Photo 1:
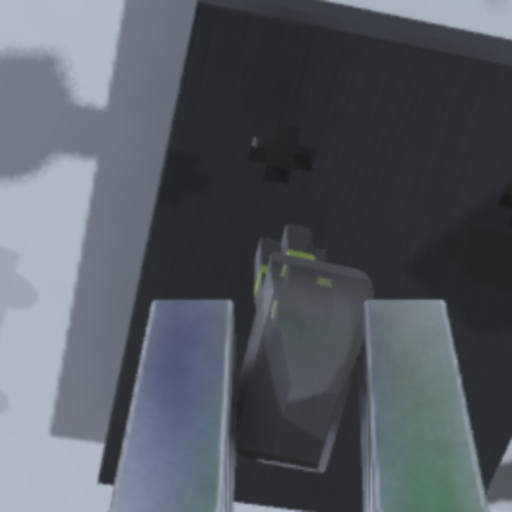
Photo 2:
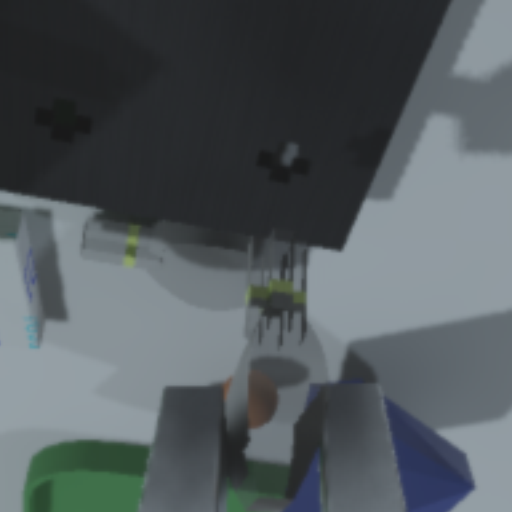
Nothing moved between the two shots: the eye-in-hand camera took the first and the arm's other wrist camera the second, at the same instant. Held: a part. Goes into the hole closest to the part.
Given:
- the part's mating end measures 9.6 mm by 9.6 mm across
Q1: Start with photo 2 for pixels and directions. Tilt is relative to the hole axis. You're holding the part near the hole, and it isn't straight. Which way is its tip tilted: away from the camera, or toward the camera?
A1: toward

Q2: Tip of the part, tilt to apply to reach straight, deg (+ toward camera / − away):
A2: -11°

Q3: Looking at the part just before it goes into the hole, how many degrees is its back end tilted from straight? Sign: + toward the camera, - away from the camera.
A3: -11°

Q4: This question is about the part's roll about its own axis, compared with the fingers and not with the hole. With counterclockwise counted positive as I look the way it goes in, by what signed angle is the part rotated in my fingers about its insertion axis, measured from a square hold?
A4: -14°

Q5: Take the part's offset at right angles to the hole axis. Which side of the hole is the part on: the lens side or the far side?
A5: the lens side
